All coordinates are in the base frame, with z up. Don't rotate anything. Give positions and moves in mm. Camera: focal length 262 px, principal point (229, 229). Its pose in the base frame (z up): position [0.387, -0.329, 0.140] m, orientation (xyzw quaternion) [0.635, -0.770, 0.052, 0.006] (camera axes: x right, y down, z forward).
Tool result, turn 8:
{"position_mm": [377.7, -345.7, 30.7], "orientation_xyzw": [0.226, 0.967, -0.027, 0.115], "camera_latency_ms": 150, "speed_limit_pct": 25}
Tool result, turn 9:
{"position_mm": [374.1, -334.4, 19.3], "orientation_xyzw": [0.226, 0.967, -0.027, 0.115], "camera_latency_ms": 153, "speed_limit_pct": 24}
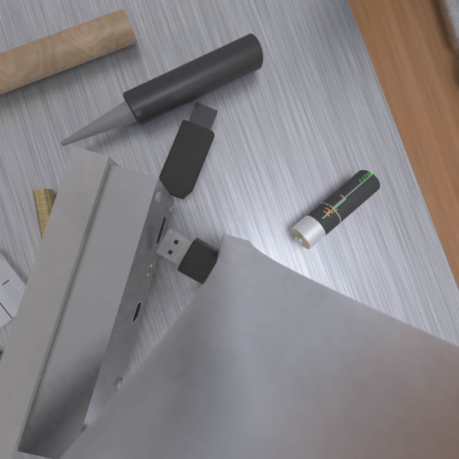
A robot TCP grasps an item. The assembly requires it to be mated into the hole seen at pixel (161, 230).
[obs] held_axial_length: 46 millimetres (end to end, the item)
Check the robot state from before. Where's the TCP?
[374.1, -334.4, 19.3]
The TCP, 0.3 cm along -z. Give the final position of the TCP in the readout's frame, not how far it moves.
[374.1, -334.4, 16.3]
